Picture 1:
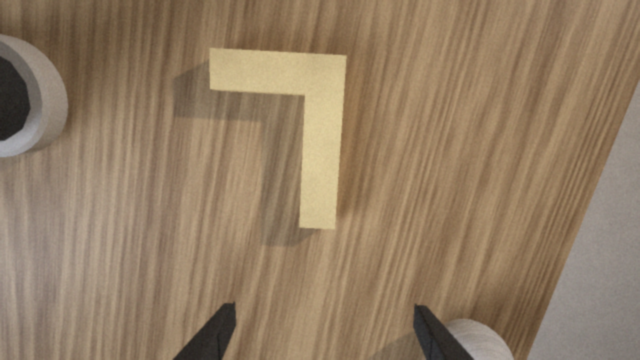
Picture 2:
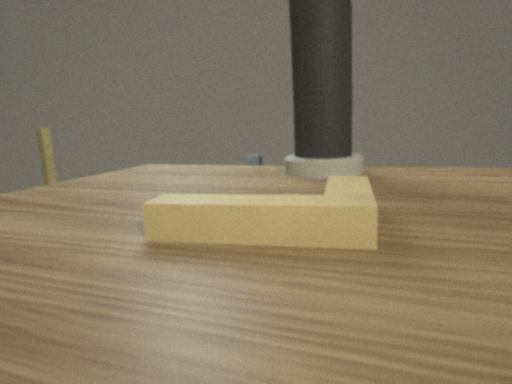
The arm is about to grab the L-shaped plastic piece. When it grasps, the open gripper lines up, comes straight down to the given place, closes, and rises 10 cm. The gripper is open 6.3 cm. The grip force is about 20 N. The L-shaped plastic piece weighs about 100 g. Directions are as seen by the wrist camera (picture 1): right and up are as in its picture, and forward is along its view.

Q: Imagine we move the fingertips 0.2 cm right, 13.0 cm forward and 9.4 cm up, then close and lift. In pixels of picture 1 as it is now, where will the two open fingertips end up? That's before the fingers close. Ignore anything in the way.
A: [282, 119] and [366, 119]

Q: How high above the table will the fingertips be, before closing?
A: 0.8 cm

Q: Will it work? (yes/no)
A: yes

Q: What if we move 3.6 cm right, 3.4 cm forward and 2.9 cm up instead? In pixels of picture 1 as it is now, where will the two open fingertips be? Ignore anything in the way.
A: [332, 219] and [469, 220]

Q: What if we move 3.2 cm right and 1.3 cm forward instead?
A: [325, 300] and [485, 301]

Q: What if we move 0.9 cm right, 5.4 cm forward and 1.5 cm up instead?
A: [279, 241] and [400, 242]

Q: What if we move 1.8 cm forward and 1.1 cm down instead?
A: [246, 322] and [400, 323]

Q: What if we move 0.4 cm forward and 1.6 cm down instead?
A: [238, 352] and [410, 354]

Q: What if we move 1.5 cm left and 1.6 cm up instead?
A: [193, 269] and [370, 270]

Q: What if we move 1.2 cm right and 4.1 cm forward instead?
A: [283, 278] and [414, 279]
